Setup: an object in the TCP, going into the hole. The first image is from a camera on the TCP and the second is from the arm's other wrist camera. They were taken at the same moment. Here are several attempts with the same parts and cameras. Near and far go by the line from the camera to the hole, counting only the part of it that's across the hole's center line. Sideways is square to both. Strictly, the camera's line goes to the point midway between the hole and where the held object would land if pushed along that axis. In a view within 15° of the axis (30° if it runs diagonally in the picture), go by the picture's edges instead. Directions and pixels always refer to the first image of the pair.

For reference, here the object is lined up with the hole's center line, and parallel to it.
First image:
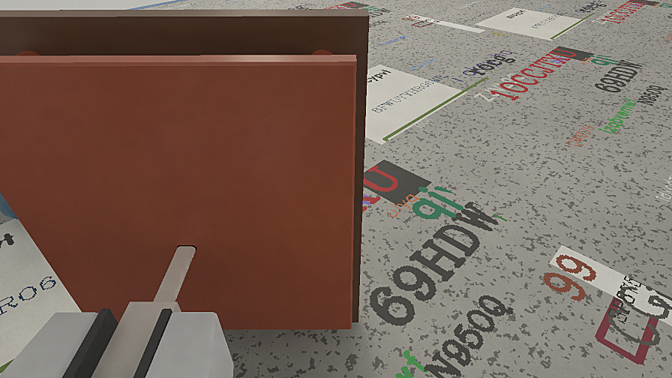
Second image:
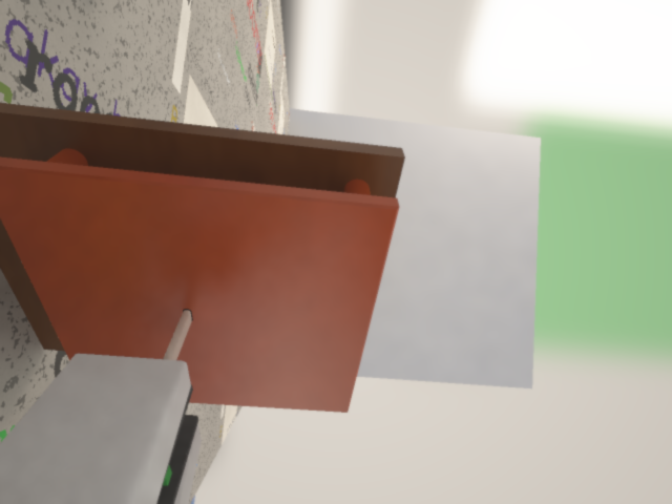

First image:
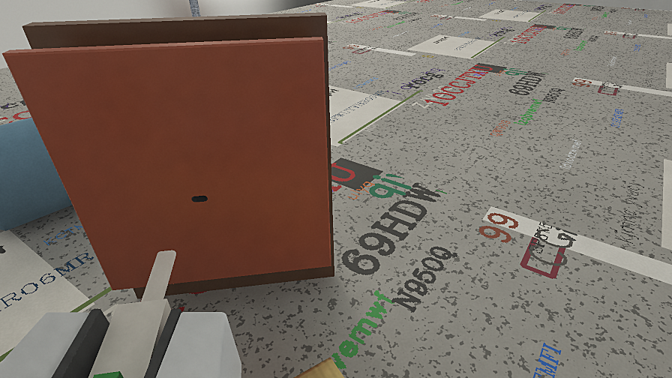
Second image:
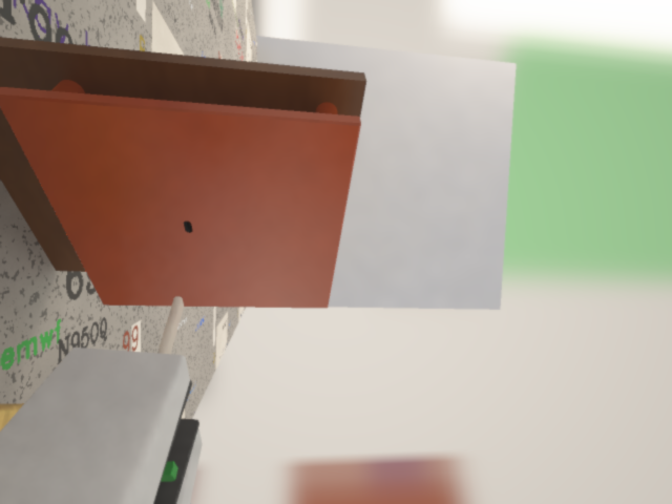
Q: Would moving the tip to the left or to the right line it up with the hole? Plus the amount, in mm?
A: 3.1 mm right
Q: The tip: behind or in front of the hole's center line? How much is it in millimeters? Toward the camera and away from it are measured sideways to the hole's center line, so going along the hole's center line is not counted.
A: 1.7 mm in front
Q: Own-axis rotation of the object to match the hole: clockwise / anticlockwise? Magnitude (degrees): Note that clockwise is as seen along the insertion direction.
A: 0°
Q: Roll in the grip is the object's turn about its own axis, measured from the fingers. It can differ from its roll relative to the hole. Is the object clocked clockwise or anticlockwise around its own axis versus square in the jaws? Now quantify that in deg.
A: 0°
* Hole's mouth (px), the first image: (199,198)
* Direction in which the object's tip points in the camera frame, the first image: [-0.15, -0.56, 0.82]
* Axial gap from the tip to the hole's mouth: 23.0 mm

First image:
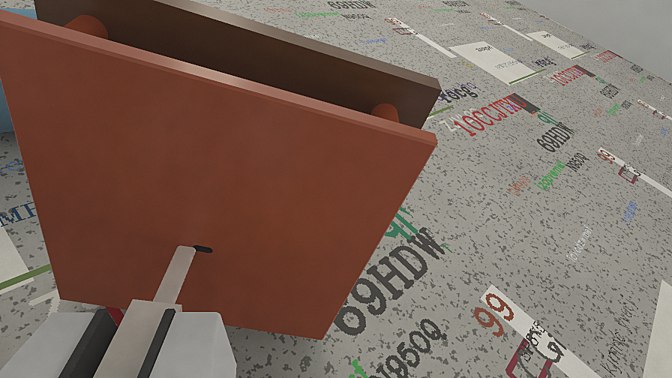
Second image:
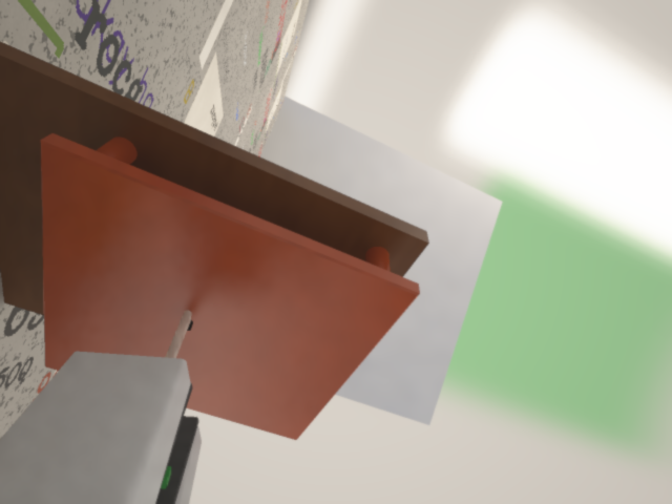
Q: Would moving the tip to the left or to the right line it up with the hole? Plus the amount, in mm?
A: 2.8 mm right
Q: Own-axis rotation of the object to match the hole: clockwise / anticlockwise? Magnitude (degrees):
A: 7° clockwise
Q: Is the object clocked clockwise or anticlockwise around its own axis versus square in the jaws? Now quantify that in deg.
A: 11° clockwise
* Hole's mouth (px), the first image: (202,249)
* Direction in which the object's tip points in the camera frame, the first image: [0.00, -0.61, 0.79]
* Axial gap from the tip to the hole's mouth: 0.2 mm
